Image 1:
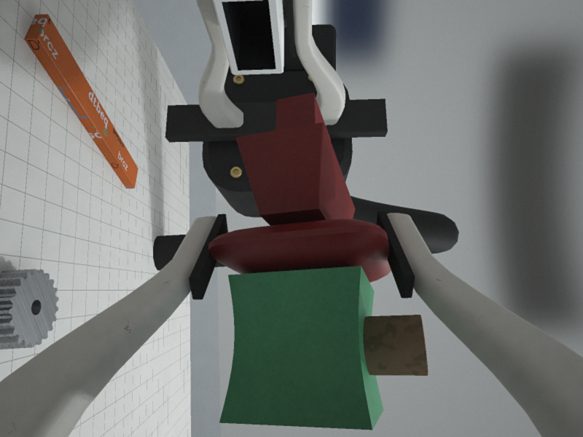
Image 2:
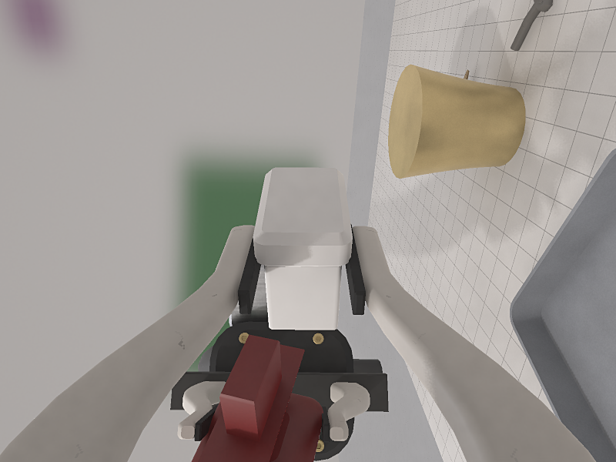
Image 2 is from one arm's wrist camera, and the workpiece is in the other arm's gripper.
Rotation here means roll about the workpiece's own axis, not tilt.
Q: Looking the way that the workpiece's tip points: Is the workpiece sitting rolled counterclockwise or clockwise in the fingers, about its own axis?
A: counterclockwise

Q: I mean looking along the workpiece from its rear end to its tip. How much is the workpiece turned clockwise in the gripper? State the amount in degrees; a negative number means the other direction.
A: -13.9

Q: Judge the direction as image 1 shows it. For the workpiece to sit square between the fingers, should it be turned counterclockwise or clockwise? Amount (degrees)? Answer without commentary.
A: 13.9° clockwise

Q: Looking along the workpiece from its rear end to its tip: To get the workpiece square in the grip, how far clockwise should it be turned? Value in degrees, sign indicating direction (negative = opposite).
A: +13.9

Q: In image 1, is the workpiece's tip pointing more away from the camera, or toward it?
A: away
